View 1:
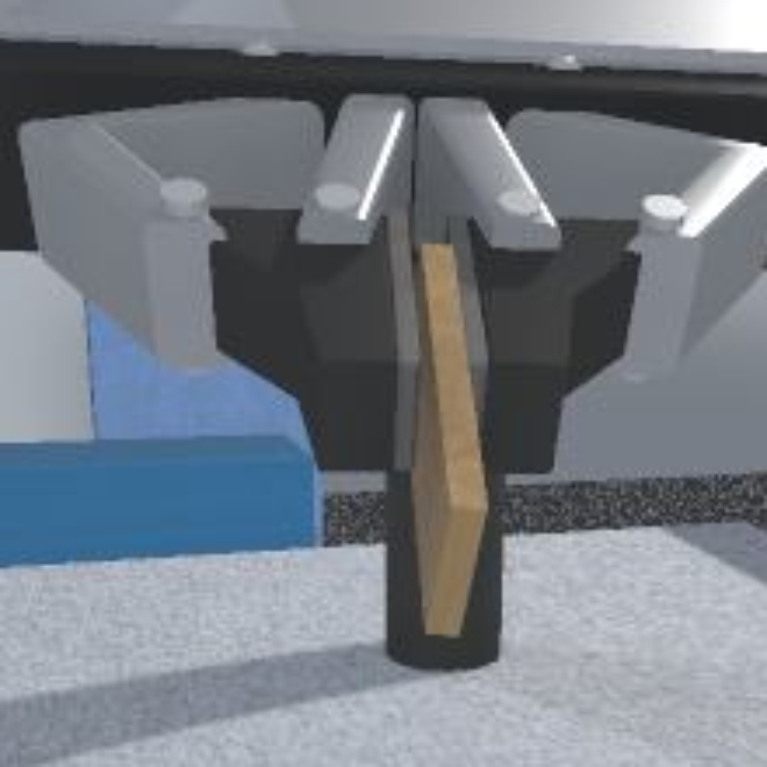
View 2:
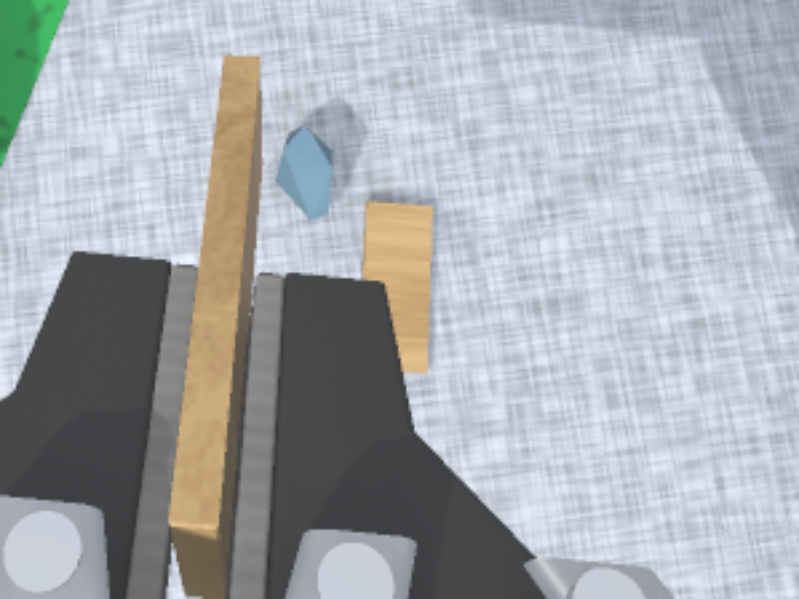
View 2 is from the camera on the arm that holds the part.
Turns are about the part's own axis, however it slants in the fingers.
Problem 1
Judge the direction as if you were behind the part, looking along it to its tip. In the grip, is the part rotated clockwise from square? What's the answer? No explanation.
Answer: No
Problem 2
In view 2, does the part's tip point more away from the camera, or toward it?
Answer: Away
